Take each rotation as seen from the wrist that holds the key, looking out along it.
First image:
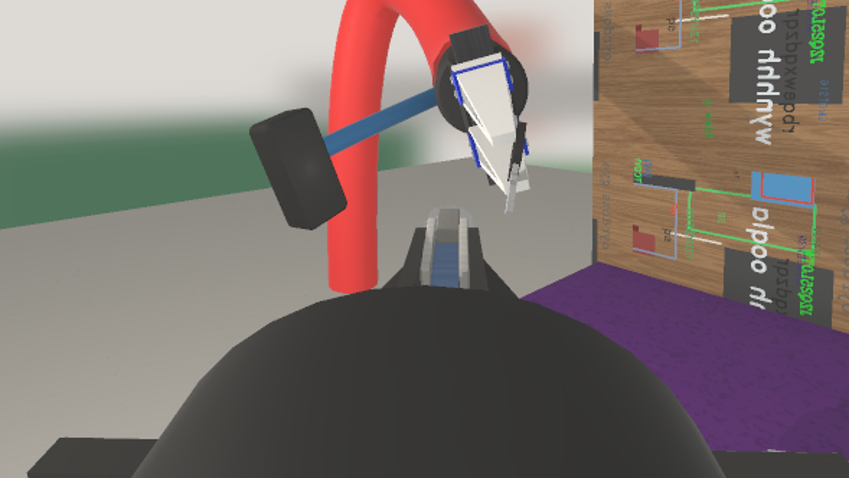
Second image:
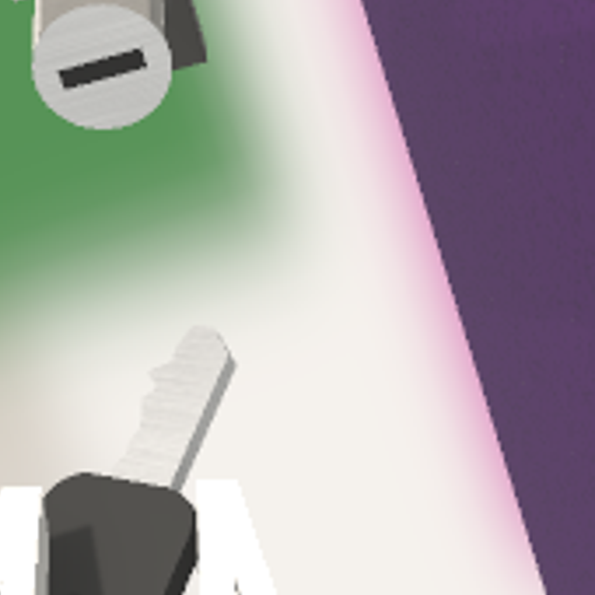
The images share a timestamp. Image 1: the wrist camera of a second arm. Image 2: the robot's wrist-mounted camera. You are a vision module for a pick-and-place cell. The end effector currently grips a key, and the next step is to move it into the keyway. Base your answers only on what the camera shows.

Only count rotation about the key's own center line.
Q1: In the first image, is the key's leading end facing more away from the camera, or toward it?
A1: toward
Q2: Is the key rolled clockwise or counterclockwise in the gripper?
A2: counterclockwise
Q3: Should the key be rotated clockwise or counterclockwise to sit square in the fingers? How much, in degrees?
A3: clockwise, 26°
